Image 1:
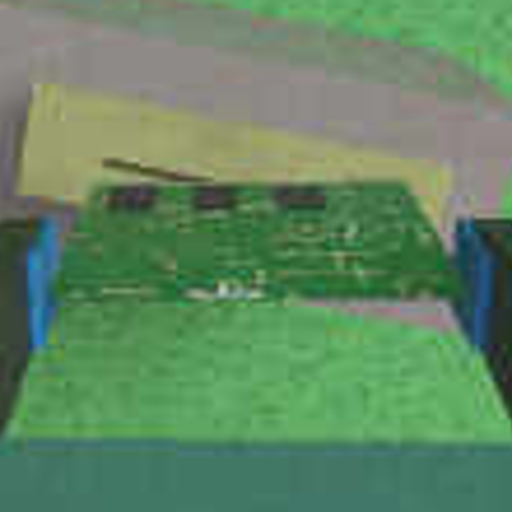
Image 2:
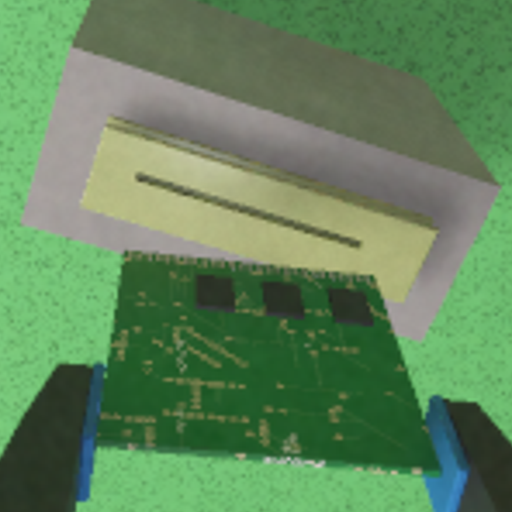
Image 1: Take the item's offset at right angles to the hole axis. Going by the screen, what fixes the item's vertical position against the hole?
Bring it lower
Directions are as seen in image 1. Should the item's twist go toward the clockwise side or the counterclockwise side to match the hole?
clockwise
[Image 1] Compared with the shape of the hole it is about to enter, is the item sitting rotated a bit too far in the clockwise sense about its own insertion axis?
No
